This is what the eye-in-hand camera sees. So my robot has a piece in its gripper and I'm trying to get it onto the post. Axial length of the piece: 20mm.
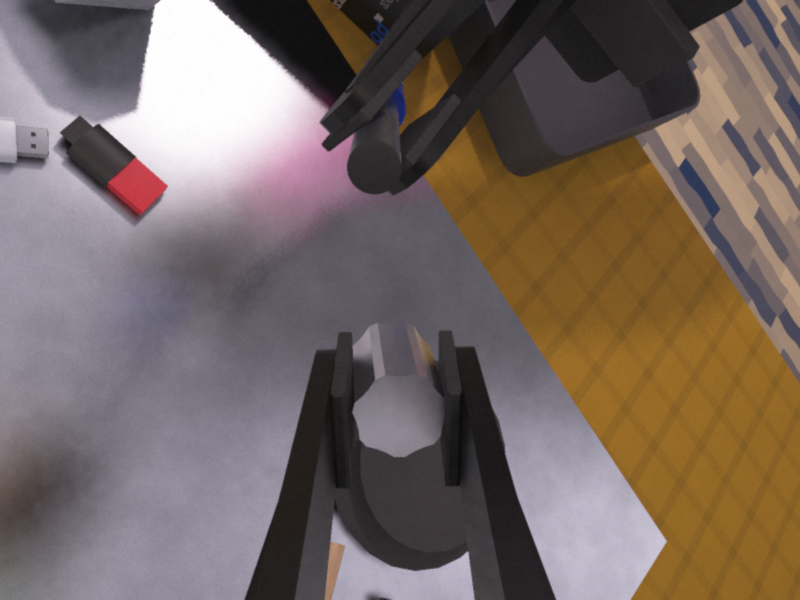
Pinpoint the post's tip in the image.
(374, 167)
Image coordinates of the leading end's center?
(390, 357)
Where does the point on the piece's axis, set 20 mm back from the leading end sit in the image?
(400, 415)
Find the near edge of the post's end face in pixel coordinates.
(374, 140)
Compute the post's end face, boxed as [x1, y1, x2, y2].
[347, 140, 401, 194]
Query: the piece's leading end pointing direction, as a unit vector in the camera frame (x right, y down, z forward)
[-0.09, -0.36, 0.93]
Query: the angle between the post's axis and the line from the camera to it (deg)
13.9 degrees
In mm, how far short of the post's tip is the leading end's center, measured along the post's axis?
Can't tell exactly when looking along the axis: probably 0 to 12 mm. A look from the side would settle it.
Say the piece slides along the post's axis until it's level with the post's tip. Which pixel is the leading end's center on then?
(390, 348)
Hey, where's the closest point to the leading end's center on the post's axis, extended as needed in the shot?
(373, 173)
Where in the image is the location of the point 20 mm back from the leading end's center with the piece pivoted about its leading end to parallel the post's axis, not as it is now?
(390, 423)
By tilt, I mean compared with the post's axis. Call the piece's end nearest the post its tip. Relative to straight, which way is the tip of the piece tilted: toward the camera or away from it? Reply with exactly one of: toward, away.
away
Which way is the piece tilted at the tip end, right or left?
Left
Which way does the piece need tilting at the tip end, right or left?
Right
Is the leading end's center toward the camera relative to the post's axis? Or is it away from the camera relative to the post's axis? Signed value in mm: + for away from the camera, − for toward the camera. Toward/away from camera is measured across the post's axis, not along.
33.4
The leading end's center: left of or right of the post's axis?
right
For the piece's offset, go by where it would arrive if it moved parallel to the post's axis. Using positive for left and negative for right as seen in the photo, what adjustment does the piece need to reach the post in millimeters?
+3.6 mm
